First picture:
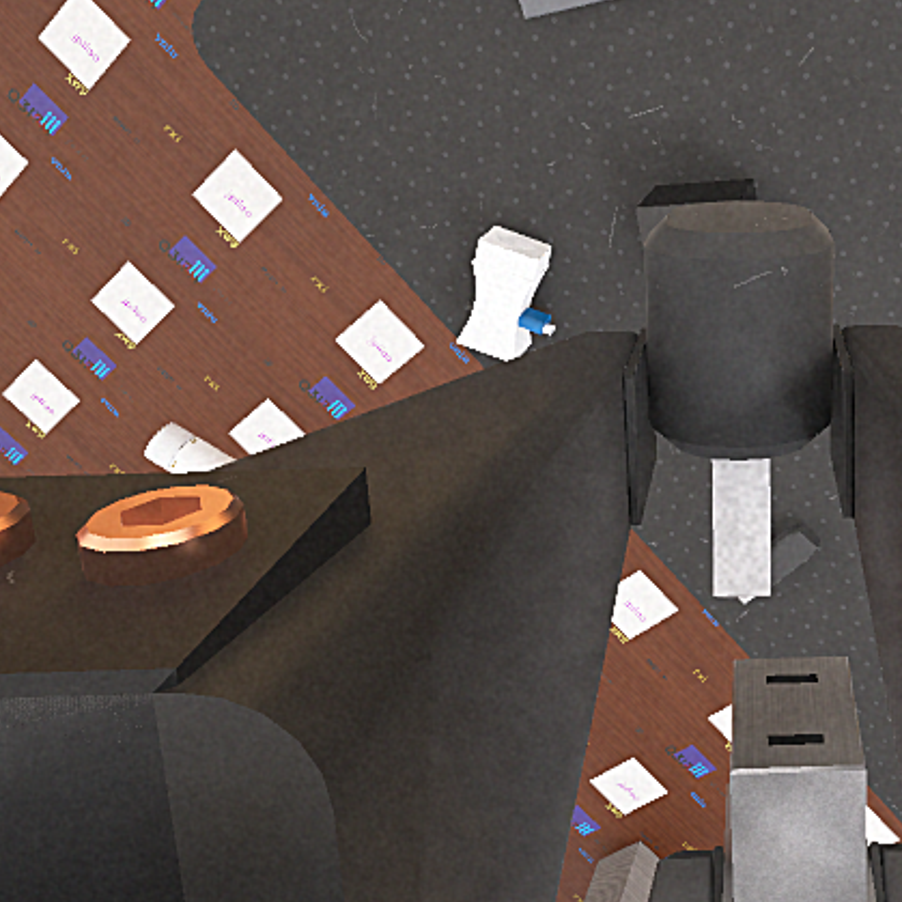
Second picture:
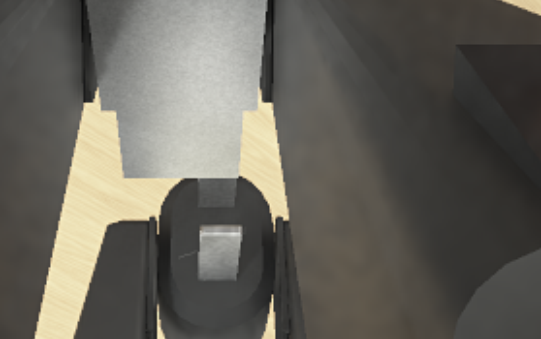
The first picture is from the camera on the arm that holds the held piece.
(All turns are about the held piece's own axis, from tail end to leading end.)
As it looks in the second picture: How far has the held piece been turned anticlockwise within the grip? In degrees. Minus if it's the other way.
0

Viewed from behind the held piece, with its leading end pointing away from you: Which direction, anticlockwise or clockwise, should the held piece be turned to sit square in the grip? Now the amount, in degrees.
0°
